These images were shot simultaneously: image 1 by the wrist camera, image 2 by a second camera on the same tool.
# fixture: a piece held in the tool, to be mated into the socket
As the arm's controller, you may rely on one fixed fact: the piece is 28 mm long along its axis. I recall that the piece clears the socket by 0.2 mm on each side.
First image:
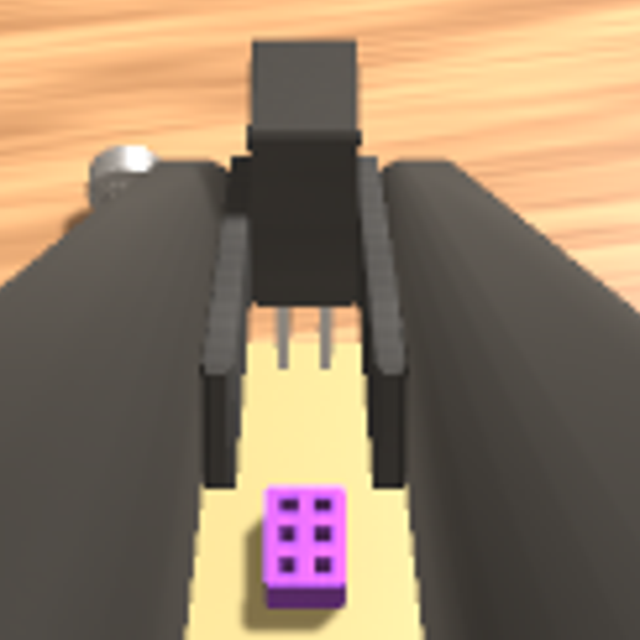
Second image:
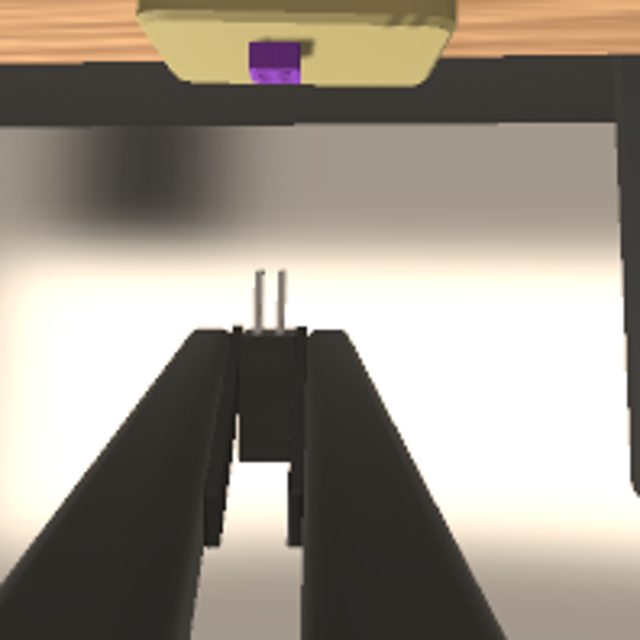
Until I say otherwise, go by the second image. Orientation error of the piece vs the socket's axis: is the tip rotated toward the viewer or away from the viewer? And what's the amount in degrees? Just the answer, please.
toward, 3°

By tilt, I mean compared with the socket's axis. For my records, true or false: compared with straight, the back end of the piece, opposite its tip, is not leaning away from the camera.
False

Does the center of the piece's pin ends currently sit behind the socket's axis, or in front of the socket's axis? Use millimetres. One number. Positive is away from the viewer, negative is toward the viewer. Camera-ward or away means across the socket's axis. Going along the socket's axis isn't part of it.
1

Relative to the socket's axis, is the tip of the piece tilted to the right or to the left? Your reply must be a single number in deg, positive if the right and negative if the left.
0
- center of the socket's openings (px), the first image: (305, 534)
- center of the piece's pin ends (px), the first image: (304, 333)
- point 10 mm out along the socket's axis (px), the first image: (305, 478)
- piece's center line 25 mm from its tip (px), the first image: (304, 110)
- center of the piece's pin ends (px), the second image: (270, 271)
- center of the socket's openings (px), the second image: (275, 76)
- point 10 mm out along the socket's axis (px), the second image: (273, 137)
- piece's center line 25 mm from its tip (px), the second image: (266, 436)
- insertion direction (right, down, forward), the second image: [0.01, -0.98, 0.20]
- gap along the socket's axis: 31 mm
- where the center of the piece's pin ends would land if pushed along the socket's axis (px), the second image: (276, 77)
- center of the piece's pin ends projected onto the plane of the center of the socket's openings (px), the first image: (304, 528)

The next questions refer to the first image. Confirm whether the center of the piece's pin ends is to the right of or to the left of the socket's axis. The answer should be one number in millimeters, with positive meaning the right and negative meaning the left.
0
